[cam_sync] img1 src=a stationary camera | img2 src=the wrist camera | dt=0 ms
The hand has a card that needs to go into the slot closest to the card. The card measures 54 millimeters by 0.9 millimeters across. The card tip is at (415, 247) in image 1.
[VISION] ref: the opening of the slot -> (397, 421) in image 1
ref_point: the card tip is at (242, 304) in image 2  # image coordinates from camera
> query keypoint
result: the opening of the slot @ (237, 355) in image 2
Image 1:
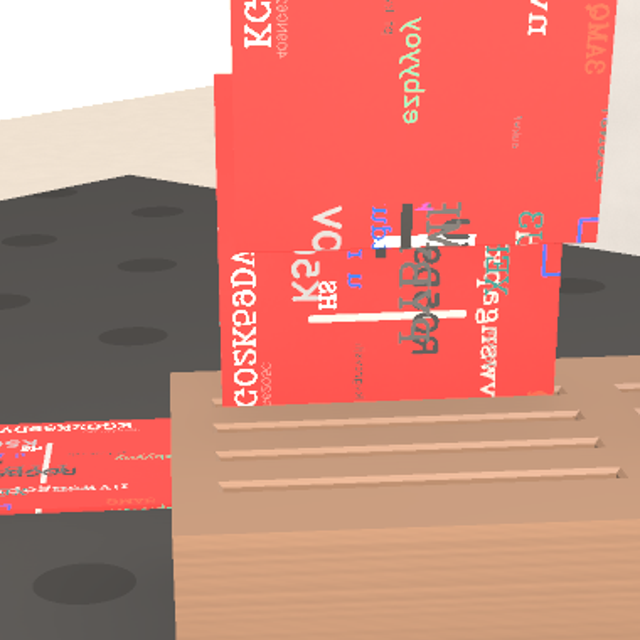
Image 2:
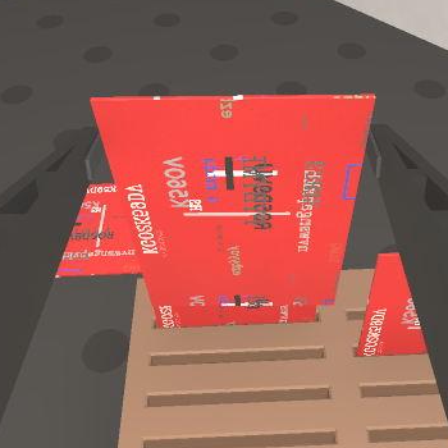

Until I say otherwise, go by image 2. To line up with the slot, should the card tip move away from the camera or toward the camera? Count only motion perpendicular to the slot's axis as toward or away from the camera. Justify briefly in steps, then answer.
Image 2: tip at (242, 304), slot at (237, 355)
Image 1: tip at (415, 247), slot at (397, 421)
Let g be the gap along the axis, d the offset away from image 2's camera, and s the offset to the right in image 2
s ≈ 2.5 mm
In image 2 it looks 14.1 mm out along the axis: 0.46 g + 0.89 d - 0.01 s = 14.1
In image 1 it looks 26.2 mm out along the axis: 0.95 g + 0.31 d + 0.05 s = 26.2
Solving: g = 26.8 mm, d = 2.0 mm
So: toward
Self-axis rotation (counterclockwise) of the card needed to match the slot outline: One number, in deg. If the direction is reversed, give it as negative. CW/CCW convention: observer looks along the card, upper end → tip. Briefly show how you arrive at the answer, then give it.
Across its tip, its midline runs from (156, 305) to (329, 304)
Matched to the slot, that would run from (156, 308) to (328, 300)
So it's rolled about 2° clockwise
So: 2
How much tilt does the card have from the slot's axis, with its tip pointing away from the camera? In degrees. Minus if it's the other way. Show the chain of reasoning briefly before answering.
If it were straight, the card would be seen about 32° from end-on
It's seen about 26° from end-on
Its upper end leans 32 - 26 = 6° toward the camera, so its tip points away from the camera
So: 6
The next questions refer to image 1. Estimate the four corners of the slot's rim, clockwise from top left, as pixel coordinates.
(217, 425), (575, 411), (580, 418), (217, 431)
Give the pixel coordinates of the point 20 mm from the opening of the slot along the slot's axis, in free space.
(400, 295)
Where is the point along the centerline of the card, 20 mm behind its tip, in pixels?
(419, 113)
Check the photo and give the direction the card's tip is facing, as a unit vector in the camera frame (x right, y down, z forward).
[0.04, 0.87, 0.50]
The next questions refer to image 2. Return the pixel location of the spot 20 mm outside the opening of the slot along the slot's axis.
(235, 323)
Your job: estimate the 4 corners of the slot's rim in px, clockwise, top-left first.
(150, 354), (322, 347), (324, 356), (150, 364)
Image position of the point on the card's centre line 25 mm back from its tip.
(240, 261)
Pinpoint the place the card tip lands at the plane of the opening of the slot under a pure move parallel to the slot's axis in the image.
(244, 349)
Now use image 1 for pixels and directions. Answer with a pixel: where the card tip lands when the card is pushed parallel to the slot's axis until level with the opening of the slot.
(411, 417)
